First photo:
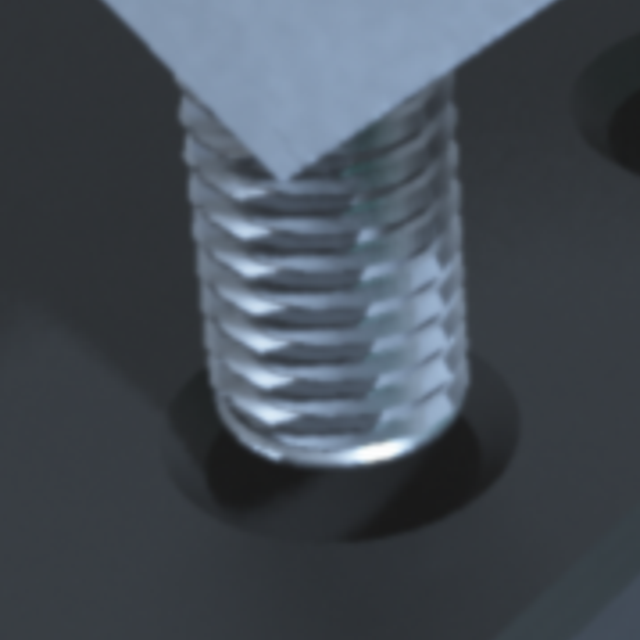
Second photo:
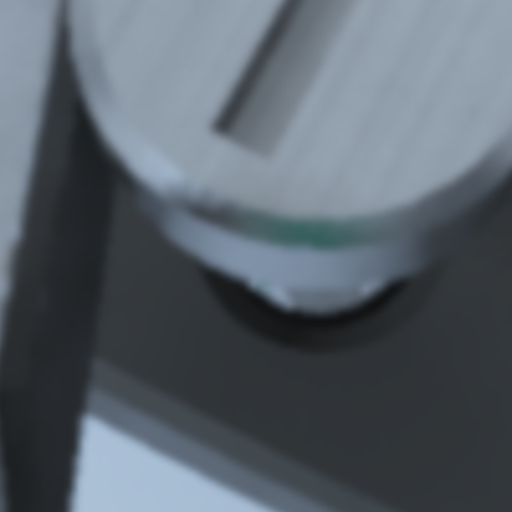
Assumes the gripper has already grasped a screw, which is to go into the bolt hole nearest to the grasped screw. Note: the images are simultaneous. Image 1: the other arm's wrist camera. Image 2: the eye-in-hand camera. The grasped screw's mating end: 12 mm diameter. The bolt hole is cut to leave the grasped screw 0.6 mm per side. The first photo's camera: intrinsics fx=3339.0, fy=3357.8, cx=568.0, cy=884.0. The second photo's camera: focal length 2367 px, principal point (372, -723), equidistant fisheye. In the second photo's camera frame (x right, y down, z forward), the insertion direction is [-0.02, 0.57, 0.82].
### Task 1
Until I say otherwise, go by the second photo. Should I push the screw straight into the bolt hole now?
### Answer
Yes. It's lined up and straight, so push it straight in.
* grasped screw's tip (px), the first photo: (341, 396)
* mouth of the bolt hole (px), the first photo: (340, 429)
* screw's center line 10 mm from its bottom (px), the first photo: (326, 212)
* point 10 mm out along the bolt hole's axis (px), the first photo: (325, 248)
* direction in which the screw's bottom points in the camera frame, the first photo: [0.02, 0.71, 0.70]
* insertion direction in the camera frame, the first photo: [0.02, 0.71, 0.70]
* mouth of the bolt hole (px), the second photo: (322, 228)
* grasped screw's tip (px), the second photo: (318, 225)
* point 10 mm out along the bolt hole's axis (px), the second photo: (322, 196)
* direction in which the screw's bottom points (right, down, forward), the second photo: [-0.02, 0.57, 0.82]
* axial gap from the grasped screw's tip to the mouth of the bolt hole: 2.1 mm
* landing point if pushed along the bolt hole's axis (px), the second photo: (318, 231)
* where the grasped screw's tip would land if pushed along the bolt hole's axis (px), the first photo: (344, 432)
